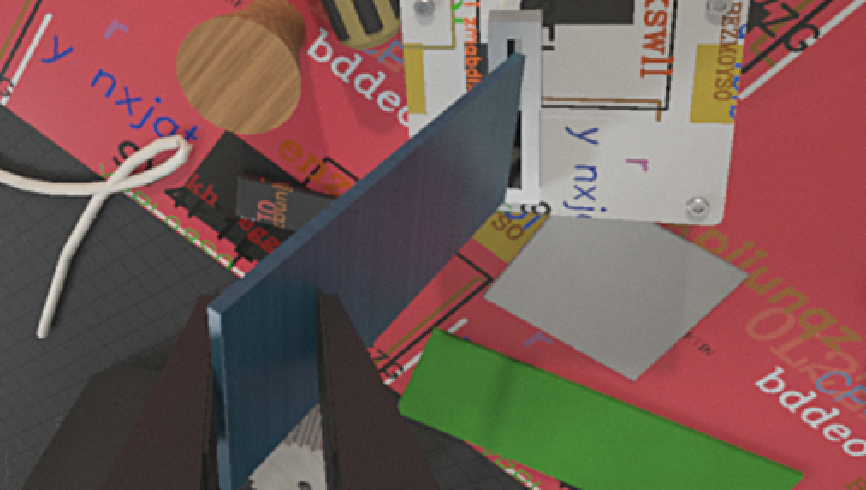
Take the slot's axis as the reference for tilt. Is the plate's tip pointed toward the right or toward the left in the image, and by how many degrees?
Toward the right, 21.9°
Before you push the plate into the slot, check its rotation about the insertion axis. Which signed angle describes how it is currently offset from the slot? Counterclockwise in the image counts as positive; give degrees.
-7.2°
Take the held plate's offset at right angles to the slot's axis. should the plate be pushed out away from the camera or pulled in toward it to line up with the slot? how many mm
pulled in toward the camera, 0.9 mm
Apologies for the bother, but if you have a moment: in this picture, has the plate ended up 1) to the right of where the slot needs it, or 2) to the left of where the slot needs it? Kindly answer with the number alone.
2
